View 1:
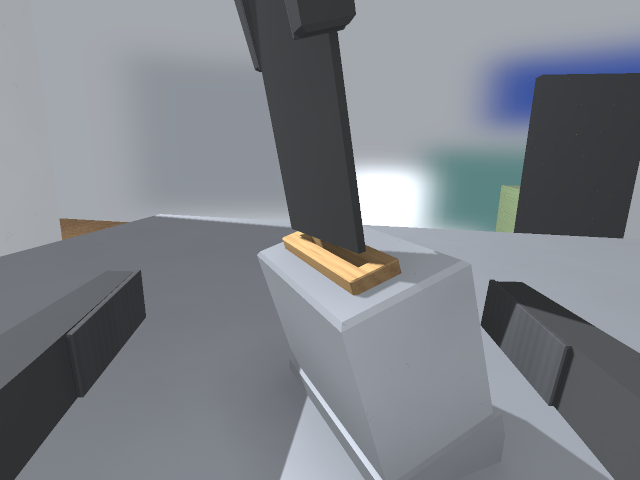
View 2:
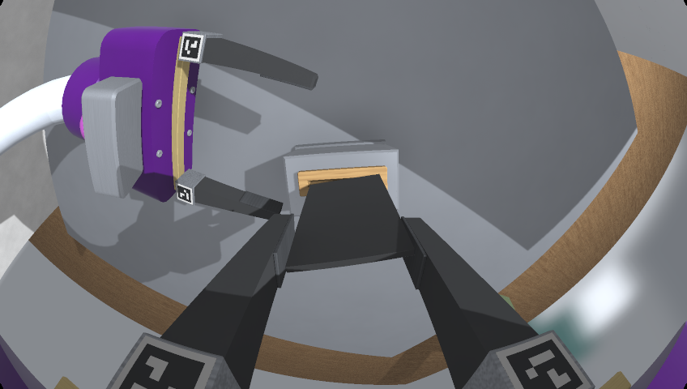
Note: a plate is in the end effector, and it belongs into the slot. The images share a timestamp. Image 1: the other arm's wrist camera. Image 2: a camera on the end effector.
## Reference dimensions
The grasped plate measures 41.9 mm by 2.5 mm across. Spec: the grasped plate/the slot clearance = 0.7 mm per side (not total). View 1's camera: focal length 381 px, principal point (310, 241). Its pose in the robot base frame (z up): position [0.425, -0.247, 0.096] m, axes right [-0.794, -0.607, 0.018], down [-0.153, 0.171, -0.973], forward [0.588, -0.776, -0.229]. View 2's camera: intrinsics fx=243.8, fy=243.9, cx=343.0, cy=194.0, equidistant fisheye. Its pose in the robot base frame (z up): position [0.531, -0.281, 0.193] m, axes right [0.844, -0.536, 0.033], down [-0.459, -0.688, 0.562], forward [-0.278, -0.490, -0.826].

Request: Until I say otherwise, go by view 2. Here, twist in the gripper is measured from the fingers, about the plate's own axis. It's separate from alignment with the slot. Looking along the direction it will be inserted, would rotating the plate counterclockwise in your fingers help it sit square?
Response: No
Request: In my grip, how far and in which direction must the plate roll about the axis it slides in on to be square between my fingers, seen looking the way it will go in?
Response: 11° clockwise
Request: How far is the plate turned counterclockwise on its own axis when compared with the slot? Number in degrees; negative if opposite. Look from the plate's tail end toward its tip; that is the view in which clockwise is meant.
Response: +6
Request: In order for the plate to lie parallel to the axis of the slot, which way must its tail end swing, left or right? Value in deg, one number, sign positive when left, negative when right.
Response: 0
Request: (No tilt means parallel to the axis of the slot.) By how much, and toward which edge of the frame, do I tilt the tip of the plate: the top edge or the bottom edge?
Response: 7° toward the bottom edge
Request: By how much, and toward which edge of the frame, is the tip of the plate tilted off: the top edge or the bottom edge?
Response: 7° toward the top edge
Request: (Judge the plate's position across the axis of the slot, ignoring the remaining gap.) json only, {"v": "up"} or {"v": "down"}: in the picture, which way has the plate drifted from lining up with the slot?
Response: {"v": "up"}
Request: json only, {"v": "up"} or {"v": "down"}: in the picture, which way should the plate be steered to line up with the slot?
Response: {"v": "down"}
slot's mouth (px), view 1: (329, 246)
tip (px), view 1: (323, 238)
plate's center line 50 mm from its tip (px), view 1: (296, 74)
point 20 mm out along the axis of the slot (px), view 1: (313, 188)
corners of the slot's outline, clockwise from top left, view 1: (300, 235), (309, 231), (370, 261), (358, 266)
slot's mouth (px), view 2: (342, 181)
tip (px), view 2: (344, 181)
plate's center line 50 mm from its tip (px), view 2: (347, 222)
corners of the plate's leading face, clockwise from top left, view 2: (310, 184), (379, 173), (379, 177), (311, 188)
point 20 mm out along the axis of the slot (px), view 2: (343, 190)
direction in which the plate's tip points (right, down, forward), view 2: [-0.01, -0.38, 0.92]
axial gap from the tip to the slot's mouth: 2.8 mm
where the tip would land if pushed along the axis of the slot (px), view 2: (344, 180)
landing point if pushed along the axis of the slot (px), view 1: (325, 246)
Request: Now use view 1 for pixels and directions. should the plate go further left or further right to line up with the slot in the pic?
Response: further right
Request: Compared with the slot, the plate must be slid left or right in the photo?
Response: Right
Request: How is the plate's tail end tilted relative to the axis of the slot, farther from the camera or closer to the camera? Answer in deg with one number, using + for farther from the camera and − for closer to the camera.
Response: +2
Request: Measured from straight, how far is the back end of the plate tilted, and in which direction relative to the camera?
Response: 2°, away from the camera
